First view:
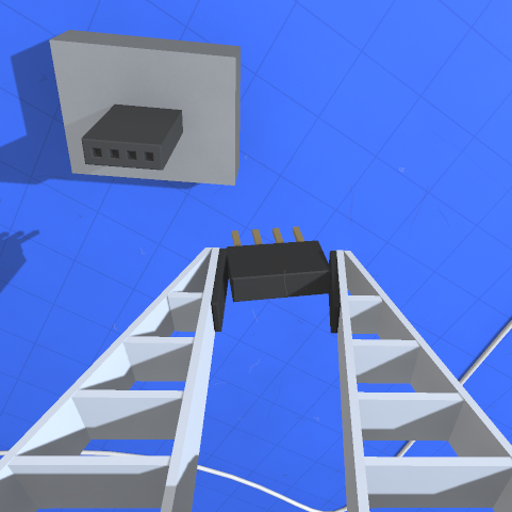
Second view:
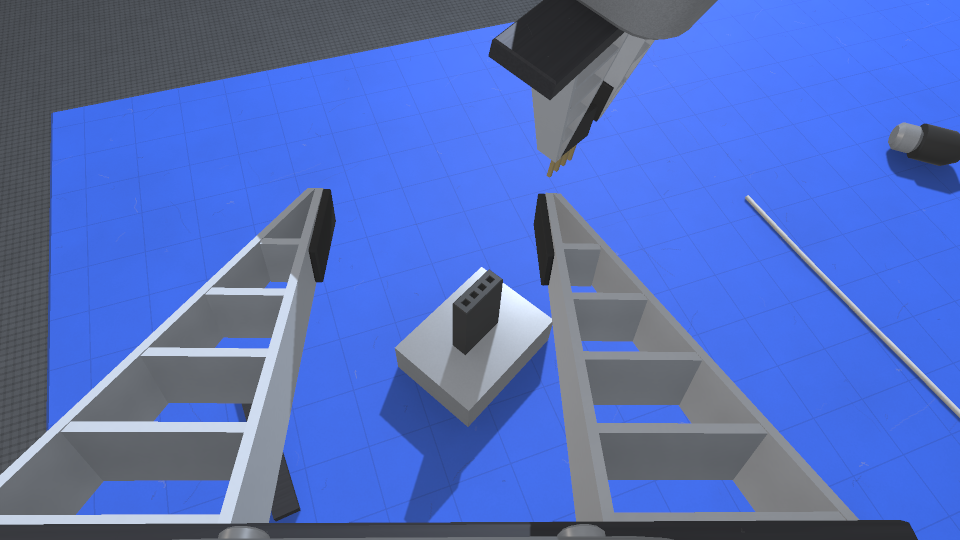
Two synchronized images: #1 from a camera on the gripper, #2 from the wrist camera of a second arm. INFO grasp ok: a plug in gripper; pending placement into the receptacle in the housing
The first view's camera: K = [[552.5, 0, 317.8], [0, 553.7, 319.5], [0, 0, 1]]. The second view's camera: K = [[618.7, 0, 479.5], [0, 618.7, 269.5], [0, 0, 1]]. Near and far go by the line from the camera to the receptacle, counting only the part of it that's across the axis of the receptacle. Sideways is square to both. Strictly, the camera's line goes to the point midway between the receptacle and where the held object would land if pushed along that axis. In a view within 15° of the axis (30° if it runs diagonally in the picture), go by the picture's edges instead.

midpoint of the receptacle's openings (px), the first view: (122, 155)
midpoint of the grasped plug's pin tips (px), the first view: (265, 231)
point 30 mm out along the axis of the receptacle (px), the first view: (92, 195)
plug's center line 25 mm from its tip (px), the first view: (282, 285)
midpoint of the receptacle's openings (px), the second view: (478, 290)
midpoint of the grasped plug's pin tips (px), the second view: (559, 167)
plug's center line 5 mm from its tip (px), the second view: (562, 157)
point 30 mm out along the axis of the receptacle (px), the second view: (480, 248)
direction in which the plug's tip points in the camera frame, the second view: [-0.16, 0.66, 0.73]
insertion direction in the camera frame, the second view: [-0.03, 0.56, 0.83]
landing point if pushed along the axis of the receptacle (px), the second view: (546, 229)
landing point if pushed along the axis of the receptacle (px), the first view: (271, 171)

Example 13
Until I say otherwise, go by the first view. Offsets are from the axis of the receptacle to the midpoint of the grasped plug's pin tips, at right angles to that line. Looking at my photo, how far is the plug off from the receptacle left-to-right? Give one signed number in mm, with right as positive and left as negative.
+42.0 mm

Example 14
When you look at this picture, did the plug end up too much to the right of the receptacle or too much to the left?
right

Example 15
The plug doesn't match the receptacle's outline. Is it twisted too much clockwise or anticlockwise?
anticlockwise

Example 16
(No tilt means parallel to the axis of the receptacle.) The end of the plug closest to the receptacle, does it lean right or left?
It leans left.

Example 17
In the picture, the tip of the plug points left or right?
left
